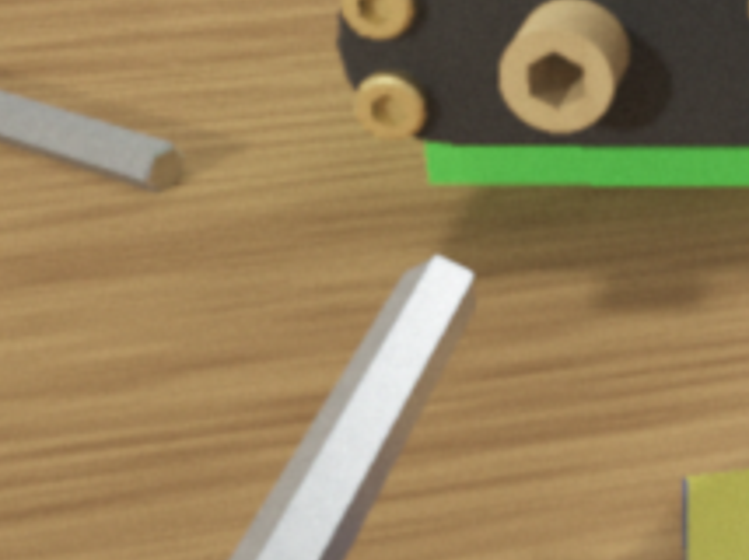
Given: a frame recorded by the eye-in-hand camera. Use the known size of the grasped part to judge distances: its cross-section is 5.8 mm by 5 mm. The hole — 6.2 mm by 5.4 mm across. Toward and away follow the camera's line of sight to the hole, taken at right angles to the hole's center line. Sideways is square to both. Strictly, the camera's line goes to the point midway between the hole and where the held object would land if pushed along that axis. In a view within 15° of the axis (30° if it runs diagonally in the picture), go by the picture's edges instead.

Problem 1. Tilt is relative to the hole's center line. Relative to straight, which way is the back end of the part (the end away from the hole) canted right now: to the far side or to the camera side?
Far side
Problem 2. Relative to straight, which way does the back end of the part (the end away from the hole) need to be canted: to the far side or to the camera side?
Camera side
